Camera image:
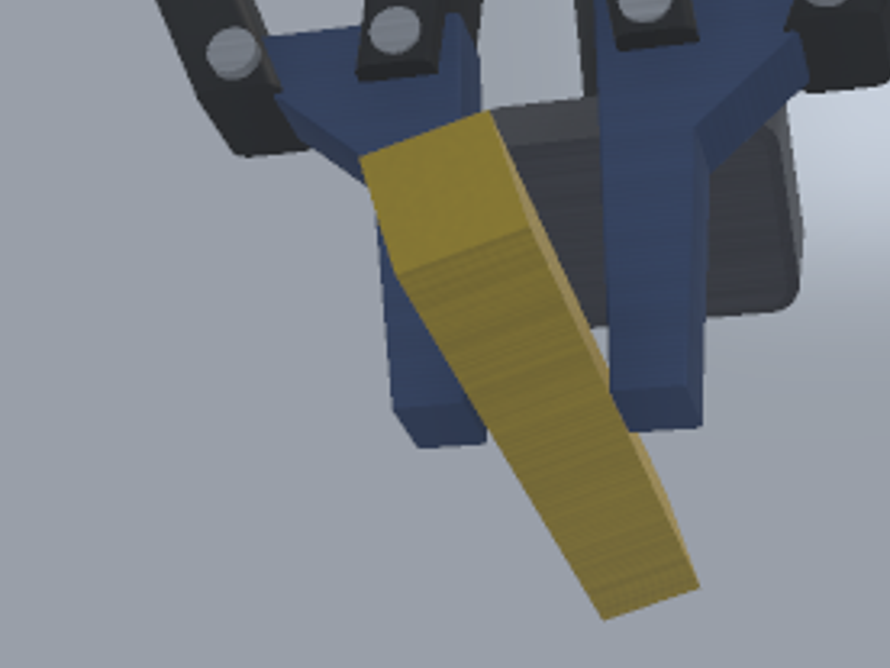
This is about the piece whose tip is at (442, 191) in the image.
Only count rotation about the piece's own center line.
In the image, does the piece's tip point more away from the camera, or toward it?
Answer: Toward
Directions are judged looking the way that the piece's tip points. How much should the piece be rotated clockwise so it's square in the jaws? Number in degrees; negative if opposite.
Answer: -16
